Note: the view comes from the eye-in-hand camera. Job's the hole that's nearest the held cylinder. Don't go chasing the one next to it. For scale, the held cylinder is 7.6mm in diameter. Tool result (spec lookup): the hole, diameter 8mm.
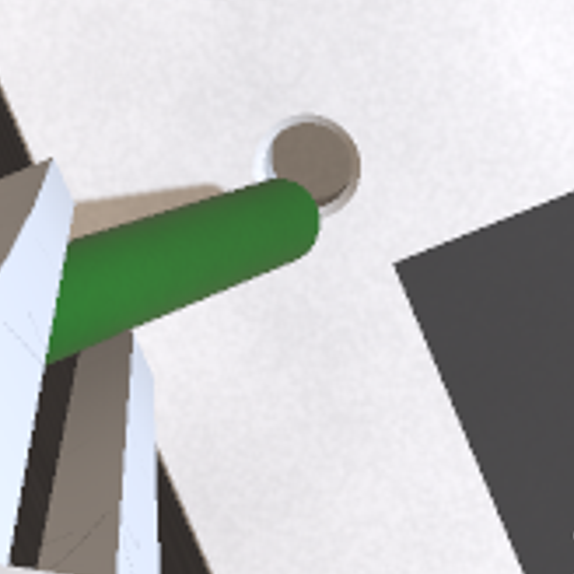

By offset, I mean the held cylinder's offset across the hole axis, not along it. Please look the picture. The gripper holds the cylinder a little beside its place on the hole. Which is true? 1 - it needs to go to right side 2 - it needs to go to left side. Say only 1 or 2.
1

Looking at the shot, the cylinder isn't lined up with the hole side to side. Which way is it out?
Left

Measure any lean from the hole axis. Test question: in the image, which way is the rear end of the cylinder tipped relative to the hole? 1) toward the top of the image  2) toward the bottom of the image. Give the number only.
1

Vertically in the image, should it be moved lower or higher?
Higher

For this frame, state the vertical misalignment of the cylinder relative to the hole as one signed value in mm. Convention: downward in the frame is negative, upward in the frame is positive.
-3.5 mm

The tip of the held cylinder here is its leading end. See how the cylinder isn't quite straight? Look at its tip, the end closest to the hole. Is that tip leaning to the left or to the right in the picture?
Right
